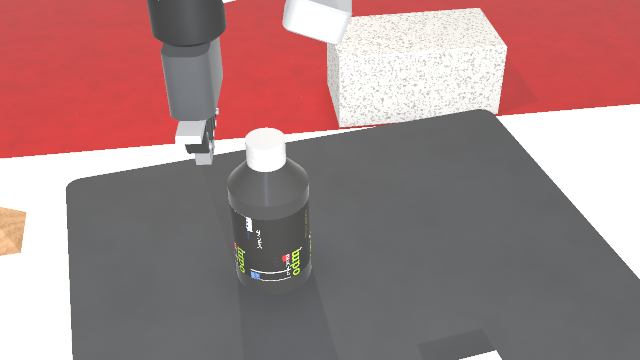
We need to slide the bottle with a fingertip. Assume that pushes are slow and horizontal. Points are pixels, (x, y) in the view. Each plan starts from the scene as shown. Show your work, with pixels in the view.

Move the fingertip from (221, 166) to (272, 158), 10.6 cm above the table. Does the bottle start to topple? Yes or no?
Center of mass: (270, 218)
The push is 10.6 cm up, and the edge of the base is 2.9 cm past the center of mass.
Tipping takes table friction over about 0.3, and most tables have more.
Answer: Yes

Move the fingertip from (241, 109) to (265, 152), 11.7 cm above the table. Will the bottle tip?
Center of mass: (270, 218)
The push is 11.7 cm up, and the edge of the base is 2.9 cm past the center of mass.
Tipping takes table friction over about 0.2, and most tables have more.
Answer: Yes.
